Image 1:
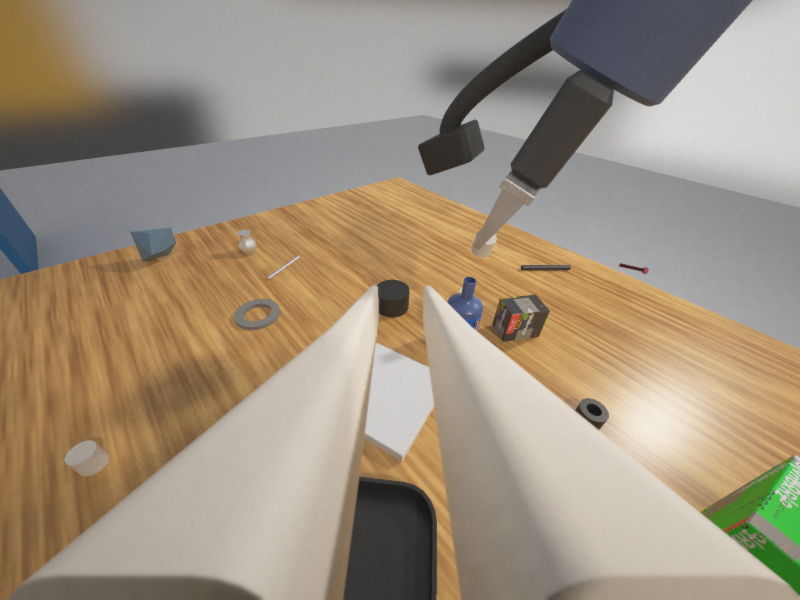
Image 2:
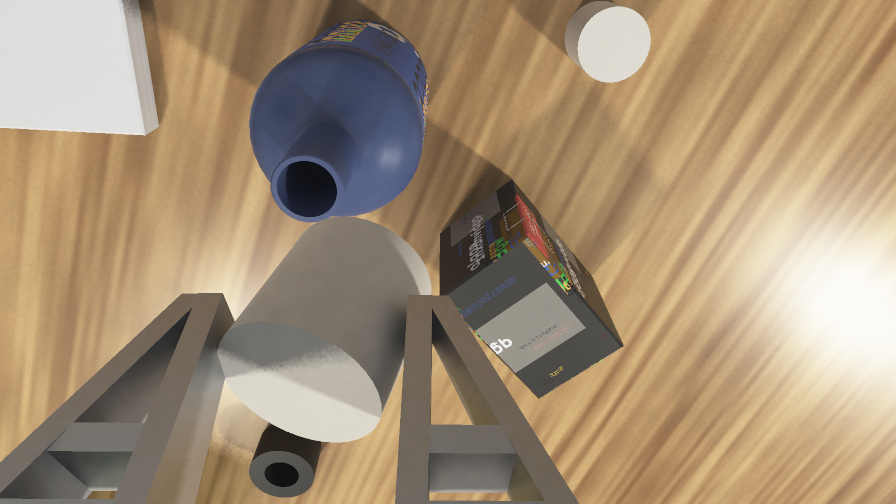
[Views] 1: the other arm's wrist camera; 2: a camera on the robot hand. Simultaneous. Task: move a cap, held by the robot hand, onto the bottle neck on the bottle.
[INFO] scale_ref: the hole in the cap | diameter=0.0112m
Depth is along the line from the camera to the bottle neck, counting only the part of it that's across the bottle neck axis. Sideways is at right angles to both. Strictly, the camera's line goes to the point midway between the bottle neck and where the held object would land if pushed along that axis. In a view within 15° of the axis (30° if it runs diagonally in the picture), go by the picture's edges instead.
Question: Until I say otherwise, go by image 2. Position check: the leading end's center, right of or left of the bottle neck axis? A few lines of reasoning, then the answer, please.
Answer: Leading end at [363, 275], bottle neck at [306, 189]
Gap along the axis ≈ 23.9 mm
Pushed straight on, it lands at [382, 196]
Its miss has a component of 72.7 px right
Scale that way ≈ 6.92 px/mm
Offset = 72.7 / 6.92 = 10.5 mm
Answer: Right
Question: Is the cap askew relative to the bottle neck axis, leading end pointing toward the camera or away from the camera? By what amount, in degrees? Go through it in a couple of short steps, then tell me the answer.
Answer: Leading end at [363, 275]
10 mm back along its center line: [326, 337]
If it were straight, that would be at [351, 324]
The difference has a component of 23.3 px away from the camera
At about 8.45 px/mm, that's 23.3 / 8.45 = 2.8 mm
Its back end leans asin(2.8 / 10) = 16° that way, so its leading end points toward the camera
Answer: Toward, 16°
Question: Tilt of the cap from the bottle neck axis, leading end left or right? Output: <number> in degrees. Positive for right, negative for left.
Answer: 9
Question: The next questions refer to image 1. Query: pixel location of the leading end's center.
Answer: [480, 250]
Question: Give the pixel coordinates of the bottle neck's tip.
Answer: [470, 280]
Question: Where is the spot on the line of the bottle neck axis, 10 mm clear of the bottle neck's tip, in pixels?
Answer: [472, 270]
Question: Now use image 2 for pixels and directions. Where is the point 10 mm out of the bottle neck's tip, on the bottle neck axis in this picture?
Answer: [291, 216]
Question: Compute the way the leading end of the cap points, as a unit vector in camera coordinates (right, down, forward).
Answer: [0.26, -0.59, 0.76]
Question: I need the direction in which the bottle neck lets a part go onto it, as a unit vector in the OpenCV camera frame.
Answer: [-0.01, -0.45, 0.89]
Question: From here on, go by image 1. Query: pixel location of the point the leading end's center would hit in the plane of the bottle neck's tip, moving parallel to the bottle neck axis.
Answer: [475, 274]
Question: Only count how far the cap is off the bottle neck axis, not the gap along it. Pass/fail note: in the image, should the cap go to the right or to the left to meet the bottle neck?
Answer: To the left
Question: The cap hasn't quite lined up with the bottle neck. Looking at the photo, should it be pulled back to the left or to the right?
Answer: It should be pulled back to the left.
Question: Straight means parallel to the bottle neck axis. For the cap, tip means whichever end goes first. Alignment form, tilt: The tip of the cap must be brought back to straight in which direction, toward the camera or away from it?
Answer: The tip must be brought back 17° toward the camera.
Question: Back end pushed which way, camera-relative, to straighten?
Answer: Away from the camera.
